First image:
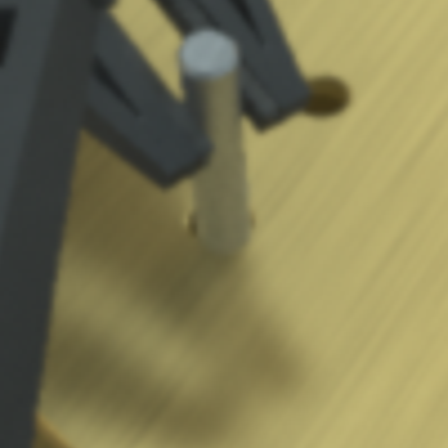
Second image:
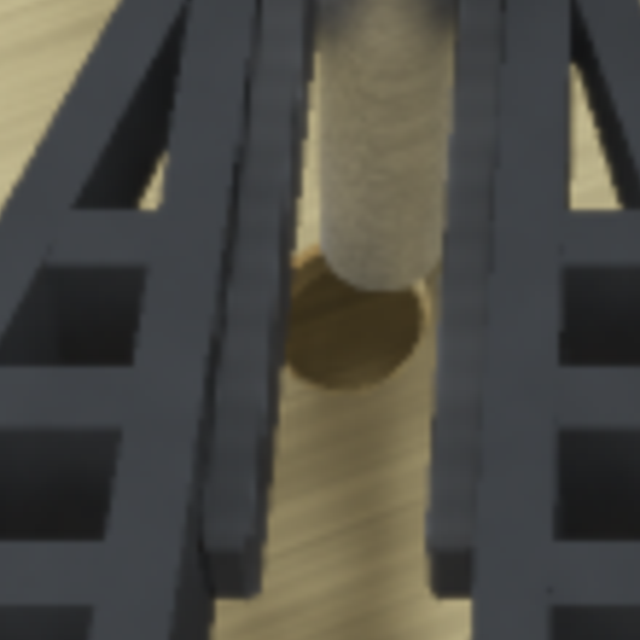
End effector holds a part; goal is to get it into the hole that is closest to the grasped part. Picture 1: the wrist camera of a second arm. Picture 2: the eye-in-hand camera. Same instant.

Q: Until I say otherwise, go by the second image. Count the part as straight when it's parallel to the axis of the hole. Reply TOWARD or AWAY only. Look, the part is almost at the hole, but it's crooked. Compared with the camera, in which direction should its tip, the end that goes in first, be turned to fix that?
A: AWAY

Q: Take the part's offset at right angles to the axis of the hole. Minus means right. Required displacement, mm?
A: 3.0 mm

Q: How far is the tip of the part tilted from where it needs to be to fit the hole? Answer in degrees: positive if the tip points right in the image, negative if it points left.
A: -7.5°

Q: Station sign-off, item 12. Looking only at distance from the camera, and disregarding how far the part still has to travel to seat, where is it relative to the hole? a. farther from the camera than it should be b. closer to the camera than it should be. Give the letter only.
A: a

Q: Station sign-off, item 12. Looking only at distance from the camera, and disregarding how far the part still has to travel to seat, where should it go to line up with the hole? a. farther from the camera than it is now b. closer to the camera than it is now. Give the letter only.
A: b
